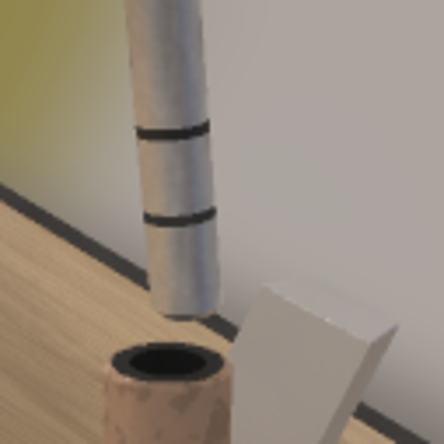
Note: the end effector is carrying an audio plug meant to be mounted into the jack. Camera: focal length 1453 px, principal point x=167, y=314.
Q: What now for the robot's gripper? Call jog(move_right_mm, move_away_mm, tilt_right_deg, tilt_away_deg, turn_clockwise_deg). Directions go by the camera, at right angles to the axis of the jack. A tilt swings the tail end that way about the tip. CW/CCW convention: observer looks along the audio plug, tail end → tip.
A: jog(-1.7, 1.0, 5, 1, 0)
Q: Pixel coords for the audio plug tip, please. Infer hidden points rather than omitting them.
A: x=187, y=312
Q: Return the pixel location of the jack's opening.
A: x=167, y=362
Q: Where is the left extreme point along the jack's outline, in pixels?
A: x=129, y=361
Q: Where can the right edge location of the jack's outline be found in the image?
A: x=206, y=362
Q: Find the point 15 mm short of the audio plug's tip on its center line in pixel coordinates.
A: x=174, y=149
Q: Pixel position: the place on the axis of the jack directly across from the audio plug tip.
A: x=168, y=308
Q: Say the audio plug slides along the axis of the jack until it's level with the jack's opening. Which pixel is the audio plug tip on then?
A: x=186, y=366
